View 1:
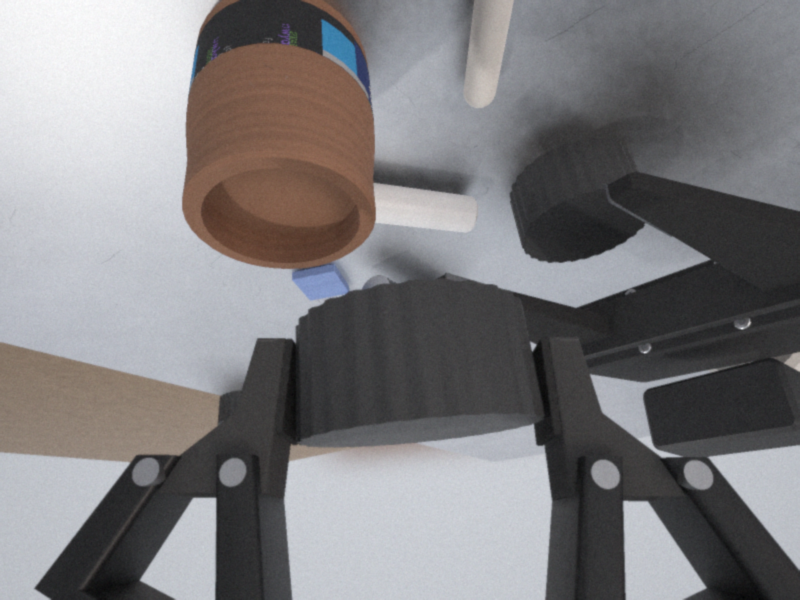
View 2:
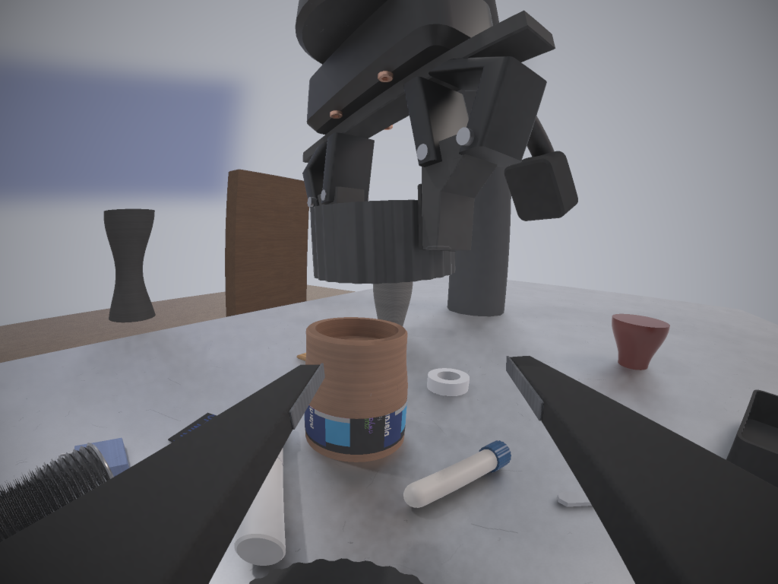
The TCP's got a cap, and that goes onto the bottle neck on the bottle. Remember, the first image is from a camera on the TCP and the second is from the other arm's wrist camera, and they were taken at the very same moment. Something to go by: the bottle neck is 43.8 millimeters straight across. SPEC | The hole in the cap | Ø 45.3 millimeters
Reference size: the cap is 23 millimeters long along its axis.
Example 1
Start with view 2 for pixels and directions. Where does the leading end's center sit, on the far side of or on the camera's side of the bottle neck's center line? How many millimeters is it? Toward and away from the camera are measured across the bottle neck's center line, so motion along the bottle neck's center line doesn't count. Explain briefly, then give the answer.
View 2: leading end at [384, 271], bottle neck at [356, 328]
View 1: leading end at [409, 325], bottle neck at [283, 222]
Let g be the gap along the axis, d the offset away from view 2's camera, and s the offset to the right in view 2
s ≈ 9.8 mm
In view 2 it looks 19.8 mm out along the axis: 0.97 g + 0.26 d - 0.01 s = 19.8
In view 1 it looks 27.1 mm across the axis (right is positive): -0.96 d + 0.3 s = 27.1
Solving: g = 27.3 mm, d = -25.2 mm
=> camera's side, 25.2 mm

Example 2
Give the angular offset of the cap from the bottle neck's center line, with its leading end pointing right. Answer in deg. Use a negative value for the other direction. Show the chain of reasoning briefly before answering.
Leading end at [384, 271]
20 mm back along its center line: [382, 213]
If it were straight, that would be at [387, 213]
The difference has a component of 5.0 px left
At about 2.92 px/mm, that's 5.0 / 2.92 = 1.7 mm
Its tail end leans asin(1.7 / 20) = 5° that way, so its leading end points right
=> 5

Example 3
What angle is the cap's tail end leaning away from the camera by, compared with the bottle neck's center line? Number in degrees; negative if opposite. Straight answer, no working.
-2

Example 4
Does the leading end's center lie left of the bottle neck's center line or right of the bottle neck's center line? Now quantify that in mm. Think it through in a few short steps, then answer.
Leading end at [384, 271], bottle neck at [356, 328]
Gap along the axis ≈ 27.2 mm
Pushed straight on, it lands at [381, 347]
Its miss has a component of 24.7 px right
Scale that way ≈ 2.53 px/mm
Offset = 24.7 / 2.53 = 9.8 mm
=> right, 9.8 mm
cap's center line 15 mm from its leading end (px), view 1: [416, 393]
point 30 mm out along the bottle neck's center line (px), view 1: [282, 341]
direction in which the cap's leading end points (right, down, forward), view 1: [-0.09, -0.93, 0.36]
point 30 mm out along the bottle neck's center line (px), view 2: [359, 258]
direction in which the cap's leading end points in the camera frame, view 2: [0.04, 0.98, 0.19]
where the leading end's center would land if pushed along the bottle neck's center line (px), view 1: [397, 224]

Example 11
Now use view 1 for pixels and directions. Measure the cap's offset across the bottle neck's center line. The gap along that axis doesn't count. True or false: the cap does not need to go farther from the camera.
True

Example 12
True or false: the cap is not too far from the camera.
False
